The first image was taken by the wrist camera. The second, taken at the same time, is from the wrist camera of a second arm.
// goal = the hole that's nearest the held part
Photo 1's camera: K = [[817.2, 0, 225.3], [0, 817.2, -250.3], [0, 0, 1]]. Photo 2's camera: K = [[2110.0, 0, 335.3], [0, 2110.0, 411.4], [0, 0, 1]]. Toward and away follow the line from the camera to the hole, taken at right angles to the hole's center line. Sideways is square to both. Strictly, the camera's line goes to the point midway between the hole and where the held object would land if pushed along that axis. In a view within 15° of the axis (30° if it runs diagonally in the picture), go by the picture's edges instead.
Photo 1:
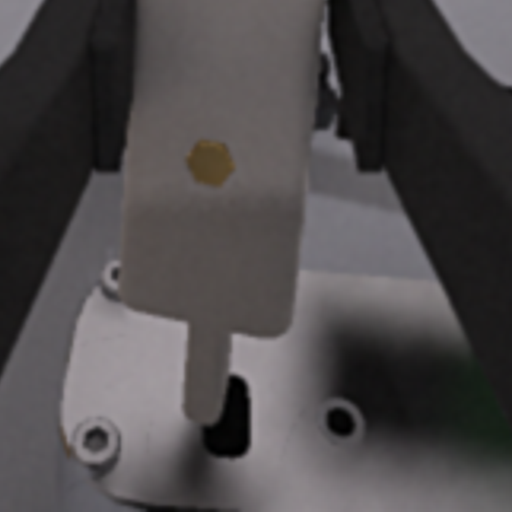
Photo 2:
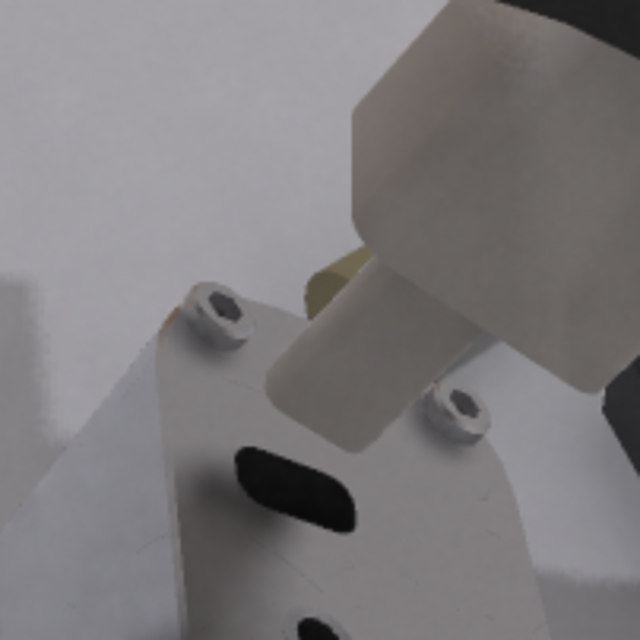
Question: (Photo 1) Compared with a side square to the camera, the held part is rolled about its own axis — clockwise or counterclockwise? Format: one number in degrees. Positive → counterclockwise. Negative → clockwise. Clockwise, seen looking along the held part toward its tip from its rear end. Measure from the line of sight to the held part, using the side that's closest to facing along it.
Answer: -7
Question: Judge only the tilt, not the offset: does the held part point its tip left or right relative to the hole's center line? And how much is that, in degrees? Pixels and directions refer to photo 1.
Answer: 2° right
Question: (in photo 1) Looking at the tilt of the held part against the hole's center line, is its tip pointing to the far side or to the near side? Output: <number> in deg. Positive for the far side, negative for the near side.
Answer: -4
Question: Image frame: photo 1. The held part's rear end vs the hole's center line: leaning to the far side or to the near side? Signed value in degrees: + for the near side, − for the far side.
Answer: -4
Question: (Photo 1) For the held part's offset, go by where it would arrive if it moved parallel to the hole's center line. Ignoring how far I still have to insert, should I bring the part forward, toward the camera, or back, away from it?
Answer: I should bring it back.
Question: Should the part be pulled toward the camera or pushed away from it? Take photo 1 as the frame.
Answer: pushed
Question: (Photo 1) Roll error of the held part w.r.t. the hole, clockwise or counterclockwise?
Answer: Clockwise
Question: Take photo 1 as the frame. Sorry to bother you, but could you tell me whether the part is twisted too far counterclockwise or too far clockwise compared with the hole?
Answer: Clockwise
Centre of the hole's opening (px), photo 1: x=226, y=413
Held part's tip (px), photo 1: x=206, y=389
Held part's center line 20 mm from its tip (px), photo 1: x=218, y=239
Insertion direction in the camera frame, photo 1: [-0.09, 0.97, 0.20]
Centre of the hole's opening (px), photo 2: x=296, y=490
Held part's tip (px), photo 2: x=313, y=412
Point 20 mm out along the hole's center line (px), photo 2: x=455, y=310
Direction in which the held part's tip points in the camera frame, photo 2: [-0.61, 0.62, 0.49]
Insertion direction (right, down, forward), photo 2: [-0.55, 0.63, 0.54]
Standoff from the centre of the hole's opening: 5.0 mm
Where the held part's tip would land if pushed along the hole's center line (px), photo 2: x=277, y=455
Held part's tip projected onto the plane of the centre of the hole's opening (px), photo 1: x=202, y=422
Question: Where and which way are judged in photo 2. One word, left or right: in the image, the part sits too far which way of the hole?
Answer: left
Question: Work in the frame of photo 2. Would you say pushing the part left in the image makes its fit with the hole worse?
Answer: Yes
